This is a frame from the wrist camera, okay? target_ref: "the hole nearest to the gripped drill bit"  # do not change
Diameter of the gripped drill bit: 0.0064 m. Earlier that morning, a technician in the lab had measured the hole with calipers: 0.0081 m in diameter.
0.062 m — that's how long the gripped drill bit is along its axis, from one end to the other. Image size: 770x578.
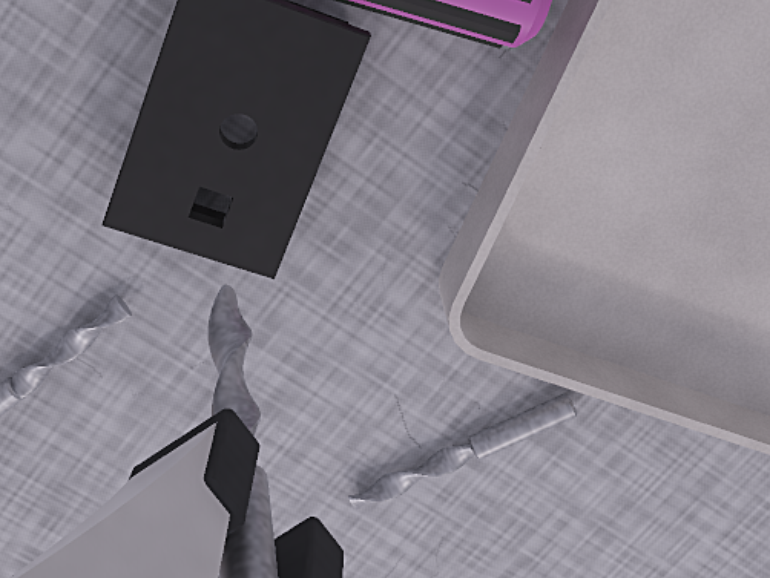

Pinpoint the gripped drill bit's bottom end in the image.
(227, 301)
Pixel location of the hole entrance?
(238, 132)
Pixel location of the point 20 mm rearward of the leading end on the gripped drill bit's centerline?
(234, 395)
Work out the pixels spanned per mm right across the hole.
4.8
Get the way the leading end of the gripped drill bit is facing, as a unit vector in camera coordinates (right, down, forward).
[-0.16, -0.49, 0.86]
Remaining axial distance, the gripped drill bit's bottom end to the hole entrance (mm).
70.4 mm
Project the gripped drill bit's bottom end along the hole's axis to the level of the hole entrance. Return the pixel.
(247, 140)
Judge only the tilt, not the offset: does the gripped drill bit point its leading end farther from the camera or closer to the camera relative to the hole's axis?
Closer
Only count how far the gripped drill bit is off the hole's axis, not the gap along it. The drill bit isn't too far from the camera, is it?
Yes, it is.
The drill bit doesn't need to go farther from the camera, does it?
No, it doesn't.
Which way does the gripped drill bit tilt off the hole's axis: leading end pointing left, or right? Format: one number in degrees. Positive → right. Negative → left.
-7
